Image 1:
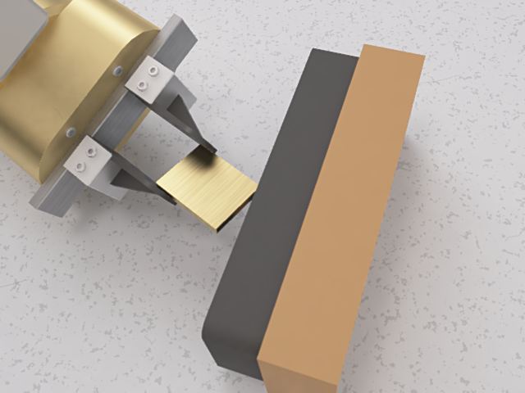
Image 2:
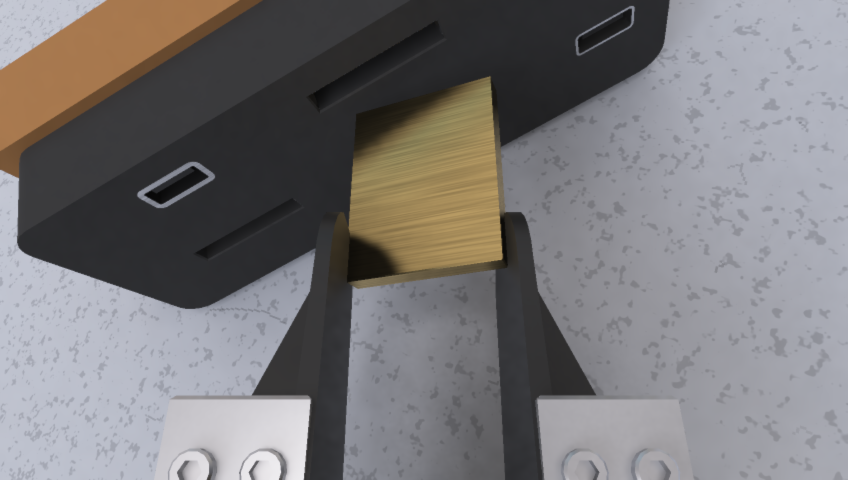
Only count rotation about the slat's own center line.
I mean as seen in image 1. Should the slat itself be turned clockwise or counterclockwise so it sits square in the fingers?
counterclockwise
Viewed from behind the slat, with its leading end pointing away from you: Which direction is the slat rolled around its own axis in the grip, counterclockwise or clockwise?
counterclockwise
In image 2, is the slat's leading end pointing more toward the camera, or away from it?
away
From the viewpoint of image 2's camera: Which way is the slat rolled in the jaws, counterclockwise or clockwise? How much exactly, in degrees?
23° counterclockwise
